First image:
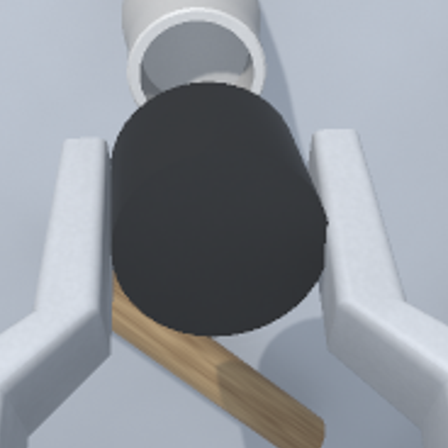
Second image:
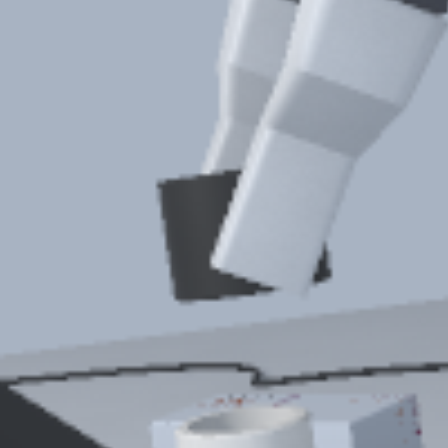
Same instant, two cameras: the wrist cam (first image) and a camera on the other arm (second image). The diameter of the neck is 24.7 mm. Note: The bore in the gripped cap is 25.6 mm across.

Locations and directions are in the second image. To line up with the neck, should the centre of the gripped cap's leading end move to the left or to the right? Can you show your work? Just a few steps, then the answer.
Leading end at x=253, y=288, neck at x=242, y=419
Gap along the axis ≈ 23.4 mm
Pushed straight on, it lands at x=269, y=415
Its miss has a component of 27.5 px to the right
Scale that way ≈ 5.52 px/mm
Offset = 27.5 / 5.52 = 5.0 mm
=> Left
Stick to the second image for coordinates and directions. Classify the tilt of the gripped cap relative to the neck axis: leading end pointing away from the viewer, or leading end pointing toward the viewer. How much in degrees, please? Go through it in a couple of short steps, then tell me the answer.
If it were straight, the gripped cap would be seen about 83° from end-on
It's seen about 86° from end-on
Its tail end leans 86 - 83 = 3° away from the viewer, so its leading end points toward the viewer
=> 3° toward
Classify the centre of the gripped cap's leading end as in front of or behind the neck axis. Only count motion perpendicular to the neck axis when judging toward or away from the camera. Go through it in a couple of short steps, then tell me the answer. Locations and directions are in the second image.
The second image: leading end at x=253, y=288, neck at x=242, y=419
The first image: leading end at x=203, y=166, neck at x=196, y=74
Let g be the gap along the axis, d the offset away from the second image's camera, and s the offset to the right in the second image
s ≈ 5.0 mm
In the second image it looks 23.0 mm out along the axis: 0.98 g + 0.2 d = 23.0
In the first image it looks -0.4 mm across the axis (right is positive): 0.97 d - 0.23 s = -0.4
Solving: g = 23.3 mm, d = 0.8 mm
=> Behind
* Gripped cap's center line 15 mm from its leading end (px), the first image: x=215, y=221
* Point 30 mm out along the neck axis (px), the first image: x=205, y=158
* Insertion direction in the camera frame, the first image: [0.00, -0.36, 0.93]
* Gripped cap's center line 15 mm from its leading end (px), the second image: x=241, y=205
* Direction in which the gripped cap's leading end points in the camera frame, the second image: [0.14, 0.98, 0.12]
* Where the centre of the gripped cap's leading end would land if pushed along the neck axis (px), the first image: x=197, y=100
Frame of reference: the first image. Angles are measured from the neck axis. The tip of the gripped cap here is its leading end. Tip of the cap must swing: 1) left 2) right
2
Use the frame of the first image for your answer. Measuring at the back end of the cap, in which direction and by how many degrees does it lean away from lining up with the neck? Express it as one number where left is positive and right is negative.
-3°
